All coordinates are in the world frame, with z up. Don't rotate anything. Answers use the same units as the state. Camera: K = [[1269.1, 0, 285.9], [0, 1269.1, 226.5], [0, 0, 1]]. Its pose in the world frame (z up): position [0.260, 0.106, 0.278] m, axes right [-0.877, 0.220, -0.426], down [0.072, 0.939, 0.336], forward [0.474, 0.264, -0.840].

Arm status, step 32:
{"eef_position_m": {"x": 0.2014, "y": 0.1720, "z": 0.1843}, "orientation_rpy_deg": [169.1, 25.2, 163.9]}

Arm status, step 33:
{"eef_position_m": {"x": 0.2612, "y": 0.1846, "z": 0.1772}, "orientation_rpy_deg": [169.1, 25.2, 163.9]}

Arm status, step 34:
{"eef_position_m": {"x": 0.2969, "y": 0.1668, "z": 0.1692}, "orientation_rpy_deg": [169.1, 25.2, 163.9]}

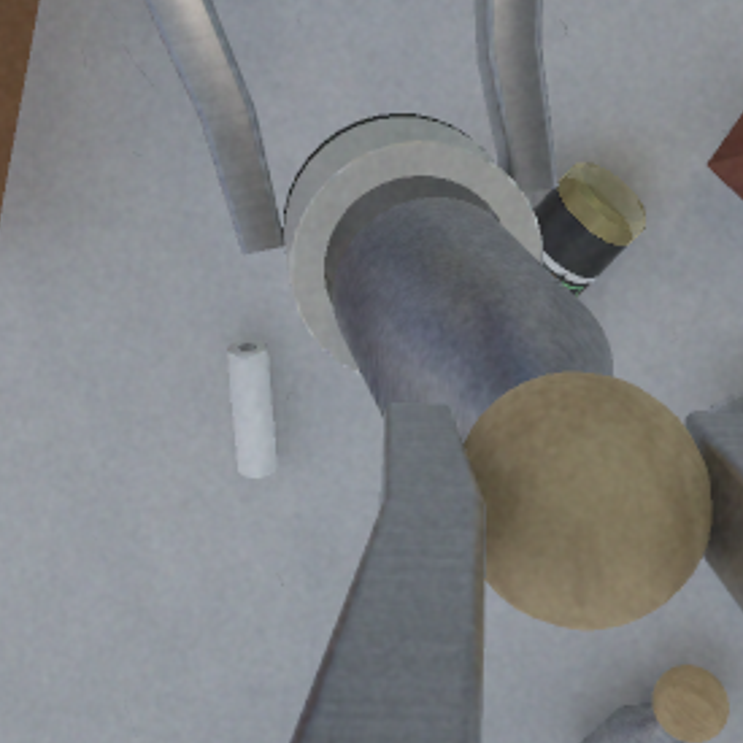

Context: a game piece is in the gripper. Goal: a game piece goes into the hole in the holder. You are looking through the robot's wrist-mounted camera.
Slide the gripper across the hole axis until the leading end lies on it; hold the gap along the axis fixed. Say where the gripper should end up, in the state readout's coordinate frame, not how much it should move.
{"x": 0.2968, "y": 0.1667, "z": 0.1692}
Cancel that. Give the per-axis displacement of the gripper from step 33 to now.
{"x": 0.0357, "y": -0.0178, "z": -0.0080}
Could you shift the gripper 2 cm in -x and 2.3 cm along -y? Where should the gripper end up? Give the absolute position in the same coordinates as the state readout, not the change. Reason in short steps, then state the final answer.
Now at {"x": 0.2969, "y": 0.1668, "z": 0.1692}
Move by {"x": -0.0200, "y": -0.0230, "z": 0.0000}
x: 0.2969 - 0.0200 = 0.2769
y: 0.1668 - 0.0230 = 0.1438
z: 0.1692 + 0.0000 = 0.1692
=> {"x": 0.2769, "y": 0.1438, "z": 0.1692}
